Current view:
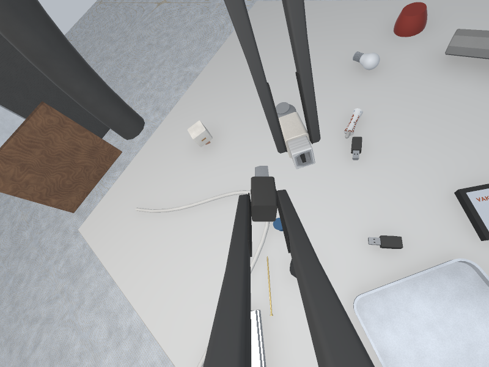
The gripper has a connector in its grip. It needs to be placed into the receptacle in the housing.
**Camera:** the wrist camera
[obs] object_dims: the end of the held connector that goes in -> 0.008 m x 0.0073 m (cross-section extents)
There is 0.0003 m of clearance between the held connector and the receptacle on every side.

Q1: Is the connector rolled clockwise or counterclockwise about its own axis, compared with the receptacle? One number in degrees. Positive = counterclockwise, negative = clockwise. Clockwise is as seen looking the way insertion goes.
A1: -20

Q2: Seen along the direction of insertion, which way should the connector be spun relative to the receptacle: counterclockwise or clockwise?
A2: It should be spun counterclockwise.

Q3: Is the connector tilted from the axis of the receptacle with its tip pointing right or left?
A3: Right
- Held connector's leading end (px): (261, 170)
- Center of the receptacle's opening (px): (303, 159)
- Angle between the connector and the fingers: 20°
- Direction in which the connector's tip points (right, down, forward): [0.01, -0.68, 0.73]
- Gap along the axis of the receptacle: 2.2 mm
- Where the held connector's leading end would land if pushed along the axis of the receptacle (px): (260, 168)
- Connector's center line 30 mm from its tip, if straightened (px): (268, 210)
